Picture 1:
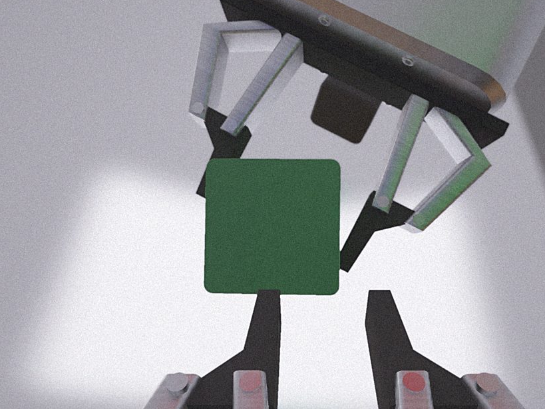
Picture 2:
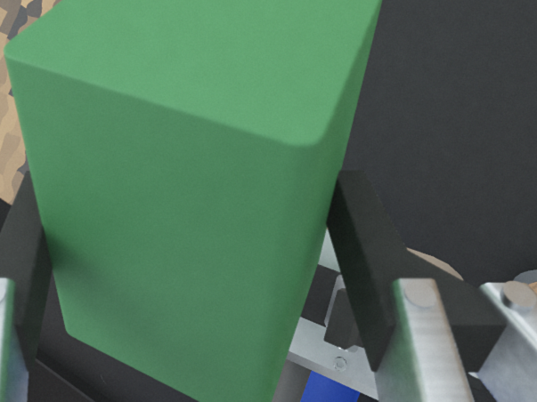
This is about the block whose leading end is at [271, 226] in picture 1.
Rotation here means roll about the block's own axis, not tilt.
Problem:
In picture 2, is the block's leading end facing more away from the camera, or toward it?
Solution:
Away

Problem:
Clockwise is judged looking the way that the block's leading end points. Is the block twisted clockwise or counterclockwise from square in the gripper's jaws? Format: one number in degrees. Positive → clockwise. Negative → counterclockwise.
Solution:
27

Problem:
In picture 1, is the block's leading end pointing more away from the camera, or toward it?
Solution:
Toward

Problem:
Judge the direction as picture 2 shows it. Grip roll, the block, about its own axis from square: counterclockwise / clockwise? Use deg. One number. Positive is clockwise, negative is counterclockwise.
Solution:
27

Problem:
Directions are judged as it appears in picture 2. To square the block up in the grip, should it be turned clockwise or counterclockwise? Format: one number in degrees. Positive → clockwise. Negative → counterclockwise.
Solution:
-27
